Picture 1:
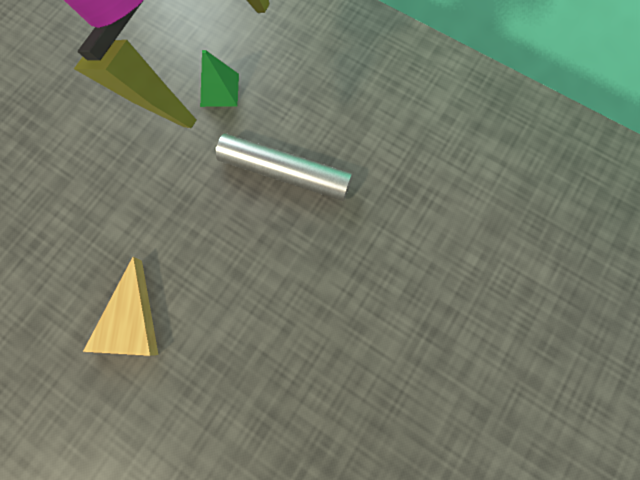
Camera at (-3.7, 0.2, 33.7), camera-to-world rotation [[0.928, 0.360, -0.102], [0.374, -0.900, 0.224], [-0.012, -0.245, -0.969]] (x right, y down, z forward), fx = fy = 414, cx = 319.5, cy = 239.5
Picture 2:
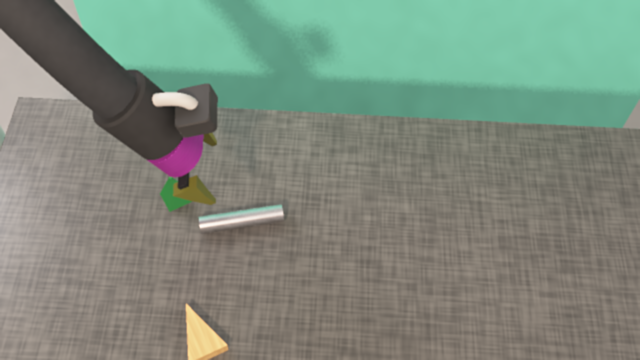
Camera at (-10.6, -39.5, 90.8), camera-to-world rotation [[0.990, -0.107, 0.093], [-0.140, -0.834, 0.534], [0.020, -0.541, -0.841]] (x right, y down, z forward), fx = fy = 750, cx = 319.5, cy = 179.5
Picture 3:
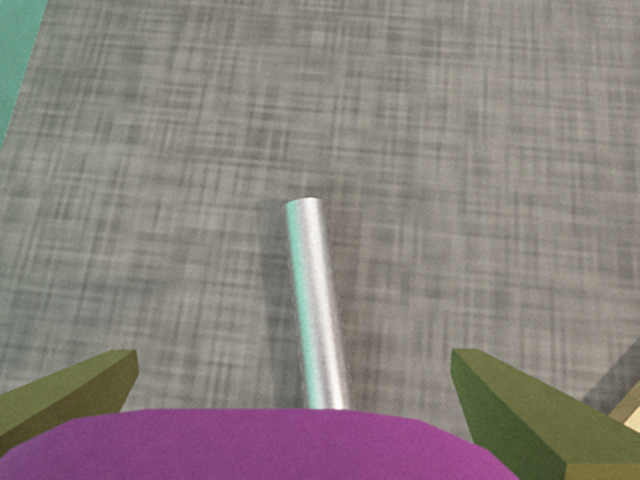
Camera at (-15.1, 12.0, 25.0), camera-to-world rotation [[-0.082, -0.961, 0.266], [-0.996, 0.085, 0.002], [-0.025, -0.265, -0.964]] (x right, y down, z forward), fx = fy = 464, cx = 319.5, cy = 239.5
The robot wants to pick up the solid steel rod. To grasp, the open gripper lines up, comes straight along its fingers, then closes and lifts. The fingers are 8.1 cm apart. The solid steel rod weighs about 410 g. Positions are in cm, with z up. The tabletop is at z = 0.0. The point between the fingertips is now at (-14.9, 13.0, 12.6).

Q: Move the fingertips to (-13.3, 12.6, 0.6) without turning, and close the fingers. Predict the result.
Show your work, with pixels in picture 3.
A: Open fingertips: (239, 332) and (396, 332)
Their height above the table: 0.6 cm
Way in: clear.
The fingers overlap it by 2.3 cm from their tips.
Width at the pads: 2.5 cm
Once gripped, the pads press on it about 5° from head-on.
Weight: about 410 g
Center of mass: (317, 310)
The pads can hold that.
Answer: It's held firmly, and lifts cleanly.

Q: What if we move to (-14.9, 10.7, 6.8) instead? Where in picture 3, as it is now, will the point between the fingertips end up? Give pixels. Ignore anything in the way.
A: (366, 357)

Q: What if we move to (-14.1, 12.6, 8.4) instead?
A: (312, 338)
